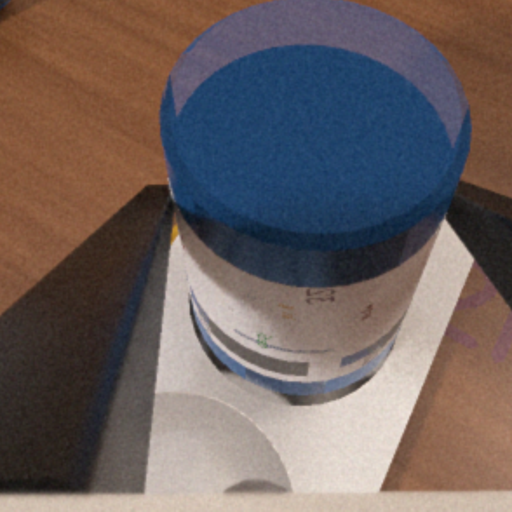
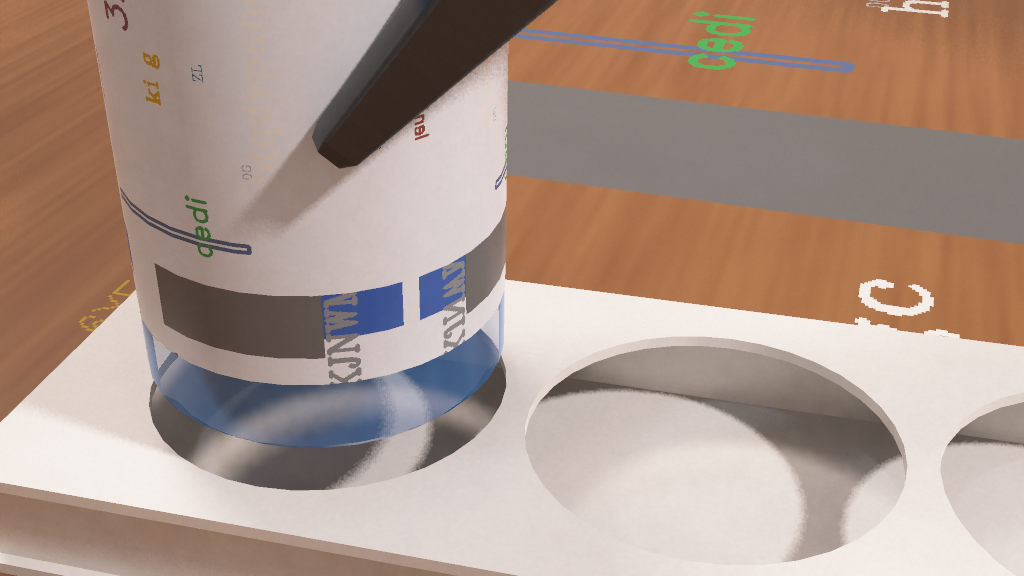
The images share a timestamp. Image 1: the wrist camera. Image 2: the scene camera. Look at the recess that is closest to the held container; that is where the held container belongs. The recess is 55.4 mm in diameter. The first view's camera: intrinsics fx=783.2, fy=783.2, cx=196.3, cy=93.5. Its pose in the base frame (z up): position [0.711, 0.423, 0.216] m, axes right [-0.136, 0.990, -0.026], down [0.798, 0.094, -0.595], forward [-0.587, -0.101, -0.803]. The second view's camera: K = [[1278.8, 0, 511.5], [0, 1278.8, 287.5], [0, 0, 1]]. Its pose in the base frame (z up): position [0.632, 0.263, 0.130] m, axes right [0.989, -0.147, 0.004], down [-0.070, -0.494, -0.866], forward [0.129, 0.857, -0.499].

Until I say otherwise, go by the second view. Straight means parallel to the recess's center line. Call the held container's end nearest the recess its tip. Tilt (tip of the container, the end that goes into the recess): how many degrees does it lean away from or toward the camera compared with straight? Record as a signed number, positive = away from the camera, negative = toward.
2°
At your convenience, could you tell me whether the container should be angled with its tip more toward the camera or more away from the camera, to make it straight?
Toward
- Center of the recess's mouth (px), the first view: [293, 297]
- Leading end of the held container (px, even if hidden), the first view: [296, 289]
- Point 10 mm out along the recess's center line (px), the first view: [296, 281]
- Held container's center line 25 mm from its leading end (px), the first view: [299, 246]
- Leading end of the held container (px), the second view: [329, 344]
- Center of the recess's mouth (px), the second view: [330, 378]
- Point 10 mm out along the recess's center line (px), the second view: [326, 324]
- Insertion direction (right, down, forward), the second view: [0.00, 0.87, 0.50]
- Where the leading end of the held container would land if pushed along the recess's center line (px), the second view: [332, 377]
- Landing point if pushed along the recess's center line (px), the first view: [294, 298]
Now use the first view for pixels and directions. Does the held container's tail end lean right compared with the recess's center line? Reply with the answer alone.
No
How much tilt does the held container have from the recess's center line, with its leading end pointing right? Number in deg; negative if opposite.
2
